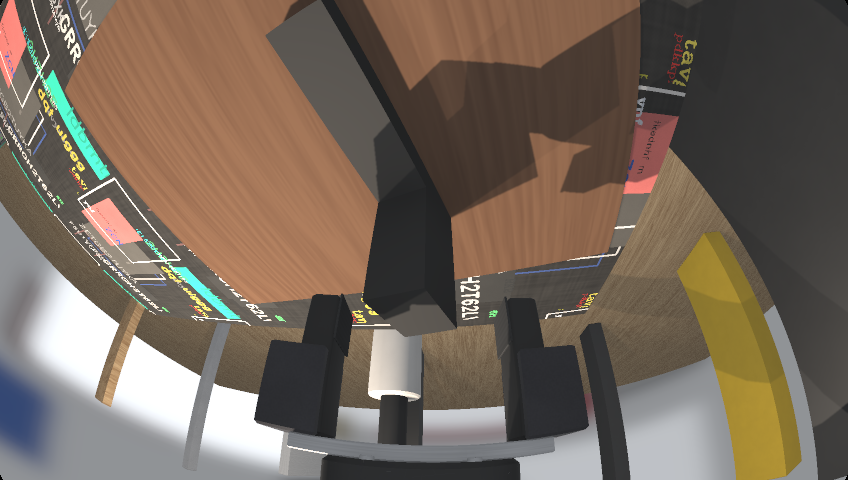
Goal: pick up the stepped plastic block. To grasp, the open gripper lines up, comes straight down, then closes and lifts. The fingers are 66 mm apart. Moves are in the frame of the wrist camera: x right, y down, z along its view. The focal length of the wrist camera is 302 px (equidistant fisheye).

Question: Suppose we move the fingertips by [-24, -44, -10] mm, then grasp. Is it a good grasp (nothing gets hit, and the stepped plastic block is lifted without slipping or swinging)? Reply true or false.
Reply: false
